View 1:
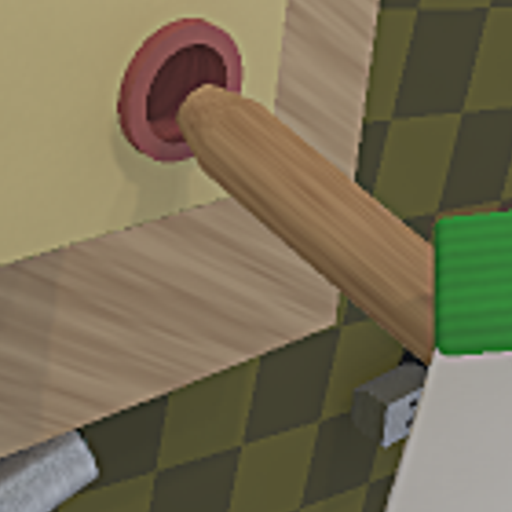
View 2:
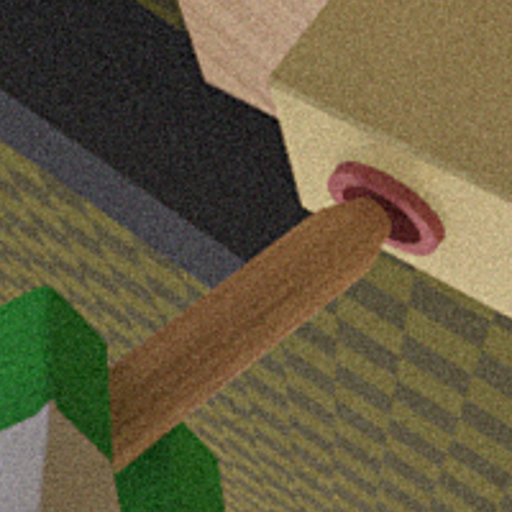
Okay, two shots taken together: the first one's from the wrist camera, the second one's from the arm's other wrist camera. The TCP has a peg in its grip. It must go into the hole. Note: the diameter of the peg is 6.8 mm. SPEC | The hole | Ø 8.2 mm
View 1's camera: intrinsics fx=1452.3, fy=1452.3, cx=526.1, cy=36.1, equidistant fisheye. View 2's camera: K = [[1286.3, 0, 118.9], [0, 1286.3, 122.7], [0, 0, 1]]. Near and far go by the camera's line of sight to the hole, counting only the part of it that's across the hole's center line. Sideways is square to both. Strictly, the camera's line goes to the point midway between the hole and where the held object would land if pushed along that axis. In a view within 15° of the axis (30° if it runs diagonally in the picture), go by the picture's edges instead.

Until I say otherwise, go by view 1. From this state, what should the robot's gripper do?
Swing the peg's tail end 11° up in the image and 17° toward the camera, pivoting on its tip. Move the peg 0.6 mm toward the camera. Then push it straight in.
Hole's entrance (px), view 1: (187, 94)
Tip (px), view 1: (195, 106)
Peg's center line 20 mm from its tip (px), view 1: (385, 268)
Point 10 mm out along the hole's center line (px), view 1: (274, 141)
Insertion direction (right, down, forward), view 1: [-0.78, -0.32, 0.54]
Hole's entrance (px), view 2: (380, 215)
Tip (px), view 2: (372, 217)
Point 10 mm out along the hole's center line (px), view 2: (318, 302)
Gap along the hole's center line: 0.8 mm
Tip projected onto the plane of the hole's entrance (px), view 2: (377, 210)
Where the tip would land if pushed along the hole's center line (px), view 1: (189, 102)
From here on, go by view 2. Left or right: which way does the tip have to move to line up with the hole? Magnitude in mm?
Right, 0.5 mm
